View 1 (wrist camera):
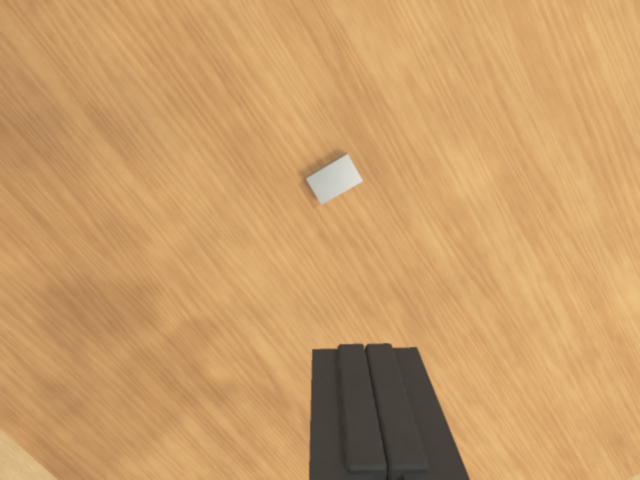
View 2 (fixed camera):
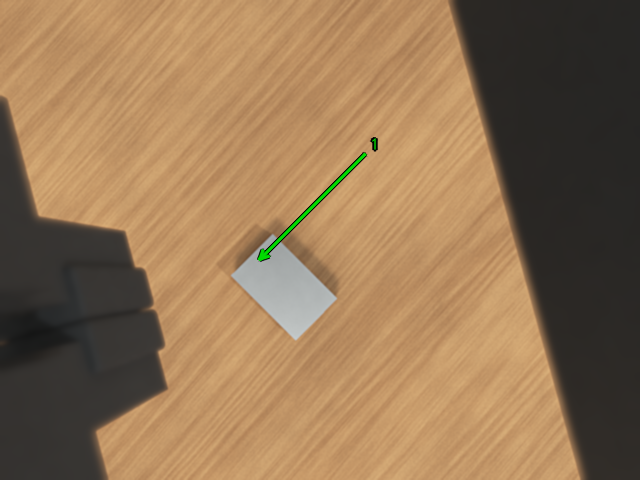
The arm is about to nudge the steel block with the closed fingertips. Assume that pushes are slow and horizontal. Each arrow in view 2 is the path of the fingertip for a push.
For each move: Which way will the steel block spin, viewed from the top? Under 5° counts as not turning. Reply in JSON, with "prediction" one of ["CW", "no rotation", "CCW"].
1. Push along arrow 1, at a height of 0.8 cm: {"prediction": "CCW"}
